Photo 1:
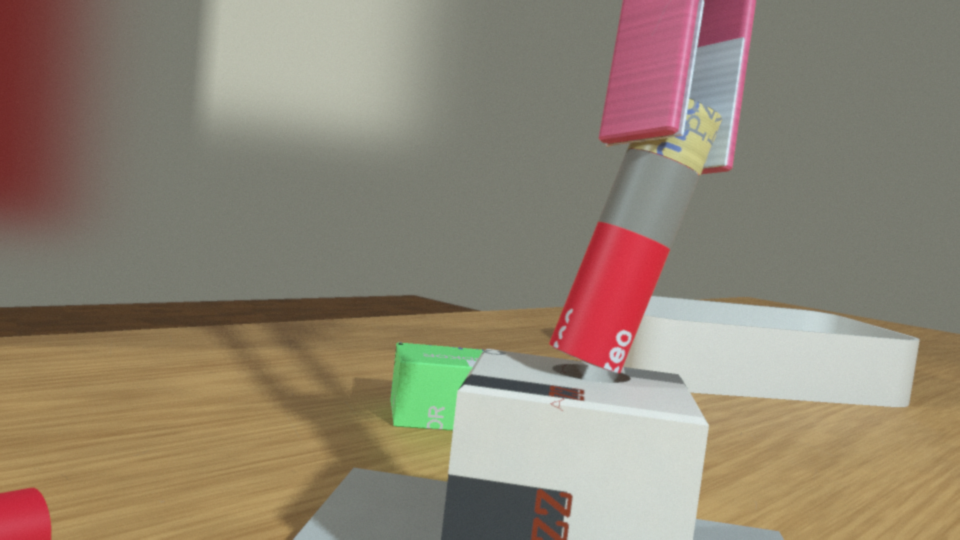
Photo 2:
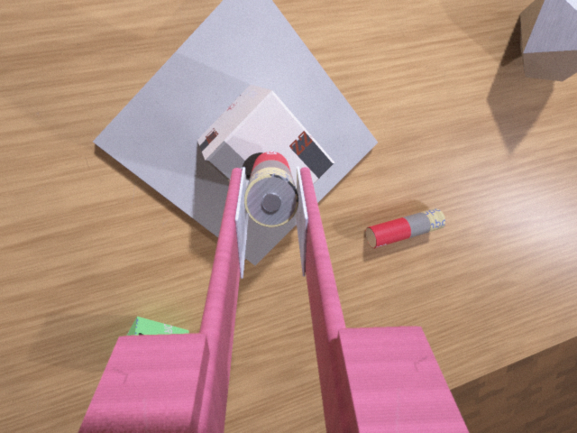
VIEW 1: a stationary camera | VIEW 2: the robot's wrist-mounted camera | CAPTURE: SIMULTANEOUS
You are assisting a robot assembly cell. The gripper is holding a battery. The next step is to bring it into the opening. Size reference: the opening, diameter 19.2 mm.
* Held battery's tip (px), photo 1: (584, 359)
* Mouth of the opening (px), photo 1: (591, 373)
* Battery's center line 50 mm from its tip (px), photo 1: (662, 164)
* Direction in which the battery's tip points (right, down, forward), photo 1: [-0.37, 0.93, 0.01]
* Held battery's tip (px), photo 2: (271, 169)
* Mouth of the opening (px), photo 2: (259, 170)
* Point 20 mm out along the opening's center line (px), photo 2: (269, 182)
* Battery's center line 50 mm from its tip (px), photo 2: (271, 191)
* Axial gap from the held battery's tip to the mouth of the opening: 4.0 mm
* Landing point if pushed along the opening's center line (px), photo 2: (269, 167)
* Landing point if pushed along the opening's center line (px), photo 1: (581, 375)
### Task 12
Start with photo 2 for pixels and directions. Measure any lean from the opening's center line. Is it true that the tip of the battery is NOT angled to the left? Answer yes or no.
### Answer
yes
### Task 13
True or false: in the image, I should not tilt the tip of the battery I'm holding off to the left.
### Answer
False
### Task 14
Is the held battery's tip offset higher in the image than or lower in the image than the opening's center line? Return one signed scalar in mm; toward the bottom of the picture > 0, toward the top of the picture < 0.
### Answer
-1.5
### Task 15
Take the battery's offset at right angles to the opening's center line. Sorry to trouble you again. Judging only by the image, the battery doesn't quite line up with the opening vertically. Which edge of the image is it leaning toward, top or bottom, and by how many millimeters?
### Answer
Top, 1.5 mm
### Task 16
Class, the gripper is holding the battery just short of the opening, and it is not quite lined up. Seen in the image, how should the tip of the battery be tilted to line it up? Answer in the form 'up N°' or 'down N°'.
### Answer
up 7°
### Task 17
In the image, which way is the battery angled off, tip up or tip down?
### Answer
Tip down
